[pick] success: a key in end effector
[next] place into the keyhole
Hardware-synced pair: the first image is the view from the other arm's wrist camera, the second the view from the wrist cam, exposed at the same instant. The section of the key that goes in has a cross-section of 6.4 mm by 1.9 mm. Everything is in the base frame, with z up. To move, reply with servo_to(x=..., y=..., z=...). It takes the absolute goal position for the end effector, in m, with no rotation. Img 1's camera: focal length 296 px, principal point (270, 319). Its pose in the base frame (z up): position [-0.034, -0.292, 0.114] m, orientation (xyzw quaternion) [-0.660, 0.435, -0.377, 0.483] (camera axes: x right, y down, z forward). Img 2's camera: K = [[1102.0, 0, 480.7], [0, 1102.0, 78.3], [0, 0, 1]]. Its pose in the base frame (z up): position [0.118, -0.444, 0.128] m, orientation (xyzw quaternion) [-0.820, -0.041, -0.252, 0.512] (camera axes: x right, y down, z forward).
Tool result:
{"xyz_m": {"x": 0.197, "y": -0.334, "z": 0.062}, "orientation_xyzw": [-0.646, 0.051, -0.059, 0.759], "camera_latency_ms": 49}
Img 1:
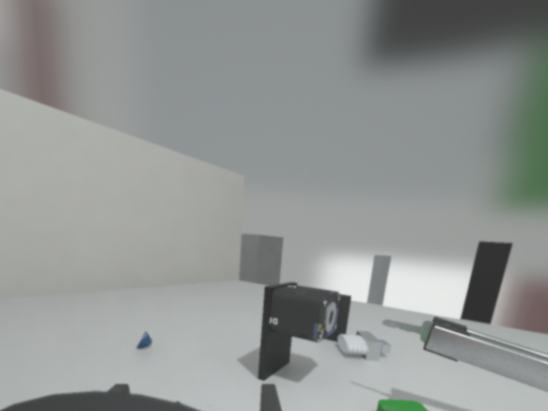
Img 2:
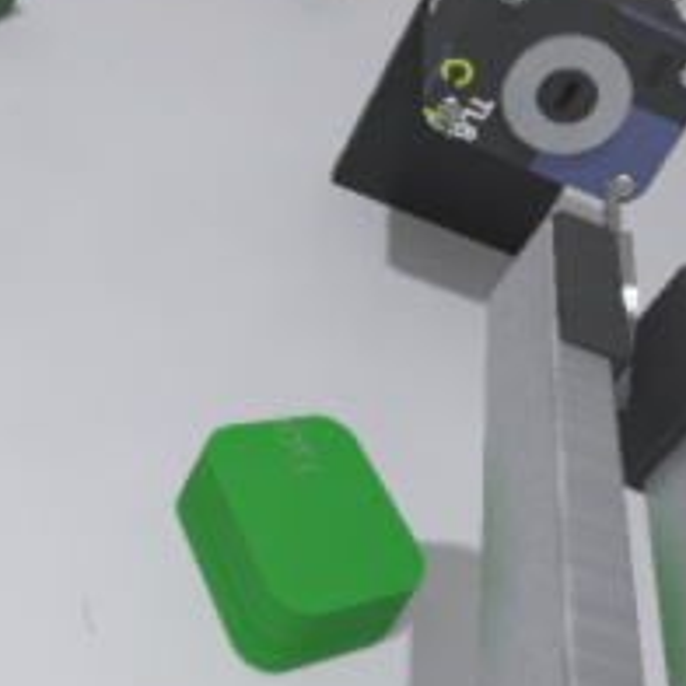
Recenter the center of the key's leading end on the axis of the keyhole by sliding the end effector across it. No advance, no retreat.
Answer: servo_to(x=0.197, y=-0.334, z=0.059)
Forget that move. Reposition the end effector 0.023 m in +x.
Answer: servo_to(x=0.220, y=-0.334, z=0.062)
